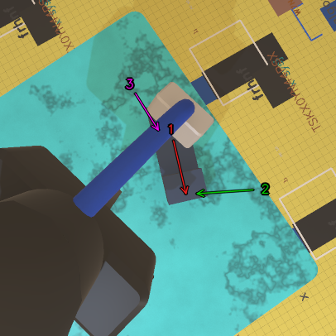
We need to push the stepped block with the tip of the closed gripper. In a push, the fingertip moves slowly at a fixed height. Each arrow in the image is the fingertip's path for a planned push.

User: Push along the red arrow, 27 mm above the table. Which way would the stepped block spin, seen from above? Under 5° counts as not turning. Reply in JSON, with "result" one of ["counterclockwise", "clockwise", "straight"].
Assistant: {"result": "straight"}
